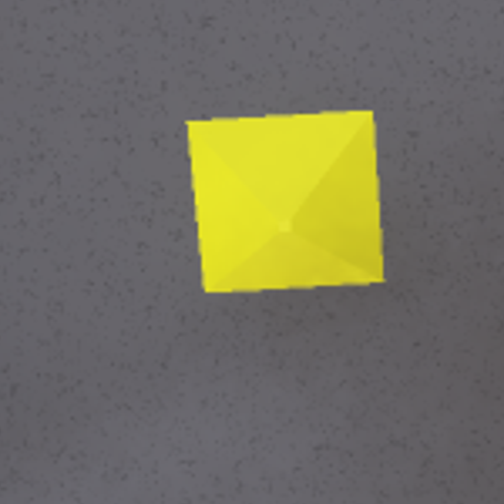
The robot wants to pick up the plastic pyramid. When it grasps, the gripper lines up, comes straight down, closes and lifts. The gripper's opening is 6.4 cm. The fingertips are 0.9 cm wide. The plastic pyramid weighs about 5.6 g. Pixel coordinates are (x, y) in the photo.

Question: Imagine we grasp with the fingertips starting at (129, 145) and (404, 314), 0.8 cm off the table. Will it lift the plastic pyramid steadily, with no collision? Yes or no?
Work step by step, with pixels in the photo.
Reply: Way in: clear.
The fingers overlap it by 0.6 cm from their tips.
They meet a corner or a slope.
That's too steep for friction to hold.
Answer: No
